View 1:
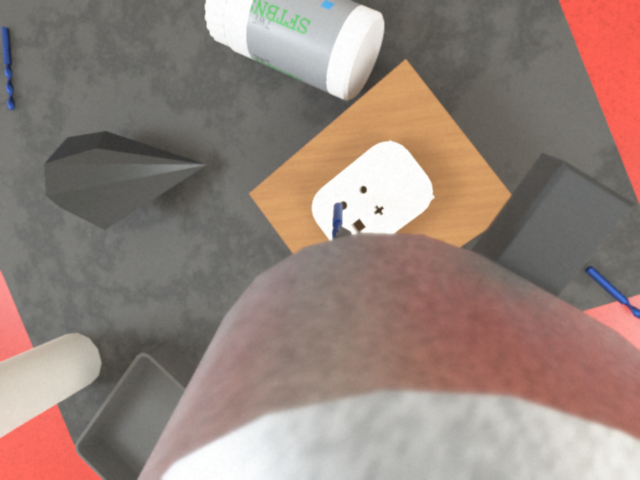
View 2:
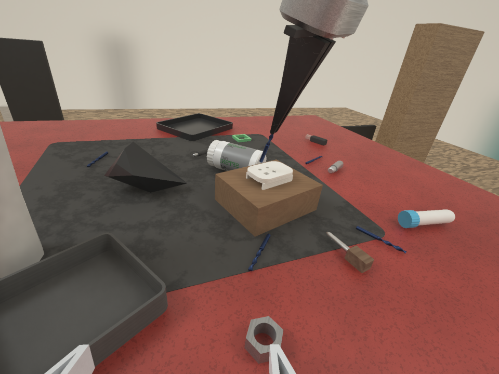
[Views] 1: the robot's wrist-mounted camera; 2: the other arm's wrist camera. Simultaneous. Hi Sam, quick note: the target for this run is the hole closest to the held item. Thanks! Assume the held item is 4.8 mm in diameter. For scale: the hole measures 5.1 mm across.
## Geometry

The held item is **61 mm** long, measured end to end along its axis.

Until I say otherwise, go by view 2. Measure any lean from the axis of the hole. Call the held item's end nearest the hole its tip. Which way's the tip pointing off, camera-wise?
Away from the camera.
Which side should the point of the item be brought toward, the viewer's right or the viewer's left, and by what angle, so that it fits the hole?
The viewer's right, 13.0°
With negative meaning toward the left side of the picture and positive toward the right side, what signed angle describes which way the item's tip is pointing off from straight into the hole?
-13.0°
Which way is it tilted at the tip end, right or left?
left
